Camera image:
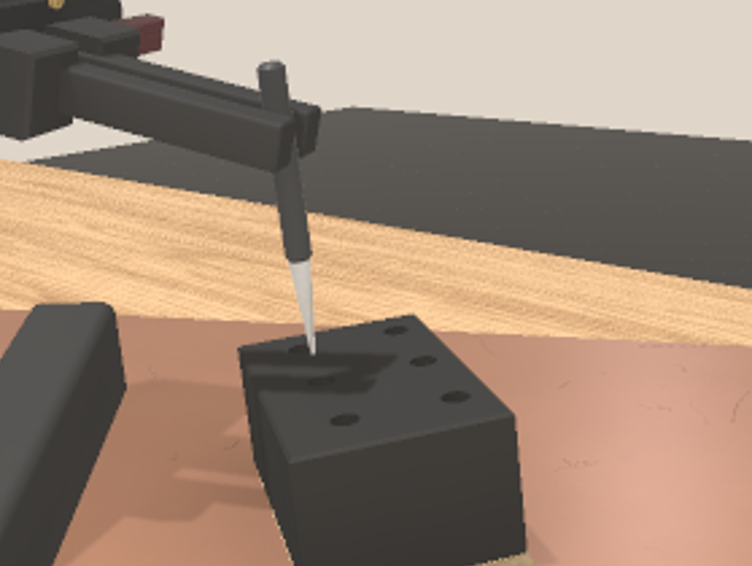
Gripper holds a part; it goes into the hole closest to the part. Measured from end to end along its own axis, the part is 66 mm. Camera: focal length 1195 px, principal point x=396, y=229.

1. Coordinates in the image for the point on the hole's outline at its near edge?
x=322, y=386
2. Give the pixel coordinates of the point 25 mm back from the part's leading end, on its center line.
x=297, y=248
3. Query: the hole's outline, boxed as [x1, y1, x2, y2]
[307, 376, 335, 386]
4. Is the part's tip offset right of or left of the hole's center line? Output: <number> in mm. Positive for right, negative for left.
-1.0
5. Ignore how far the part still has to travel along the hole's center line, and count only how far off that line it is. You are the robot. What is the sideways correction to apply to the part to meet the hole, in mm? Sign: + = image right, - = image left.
+1.0 mm
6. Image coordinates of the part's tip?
x=313, y=353
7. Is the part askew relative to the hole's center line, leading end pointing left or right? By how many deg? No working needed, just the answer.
Right, 0.9 deg
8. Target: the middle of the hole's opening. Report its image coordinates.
x=321, y=381
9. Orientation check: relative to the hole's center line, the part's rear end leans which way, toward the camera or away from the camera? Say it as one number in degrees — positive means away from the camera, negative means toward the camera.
-2.2
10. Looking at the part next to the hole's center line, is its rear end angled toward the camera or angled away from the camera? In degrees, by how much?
Toward, 2.2 deg
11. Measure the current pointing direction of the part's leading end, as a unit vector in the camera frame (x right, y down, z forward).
[0.12, 0.95, 0.28]
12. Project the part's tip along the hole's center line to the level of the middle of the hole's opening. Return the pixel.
x=316, y=380
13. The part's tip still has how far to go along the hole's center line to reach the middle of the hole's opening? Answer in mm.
6.6 mm
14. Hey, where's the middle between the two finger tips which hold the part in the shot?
x=299, y=139
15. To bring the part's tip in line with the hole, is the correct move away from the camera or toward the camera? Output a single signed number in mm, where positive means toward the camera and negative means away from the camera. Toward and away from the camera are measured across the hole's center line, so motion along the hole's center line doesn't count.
1.1
